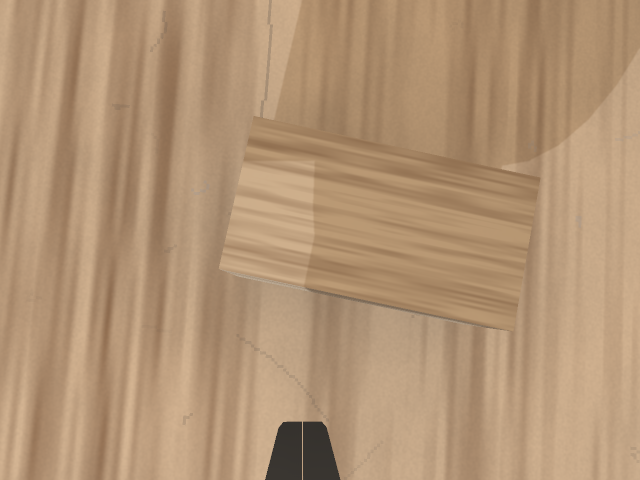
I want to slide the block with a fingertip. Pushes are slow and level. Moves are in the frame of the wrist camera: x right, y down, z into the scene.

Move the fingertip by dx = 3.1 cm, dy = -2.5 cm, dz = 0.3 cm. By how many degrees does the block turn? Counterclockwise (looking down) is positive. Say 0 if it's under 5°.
14
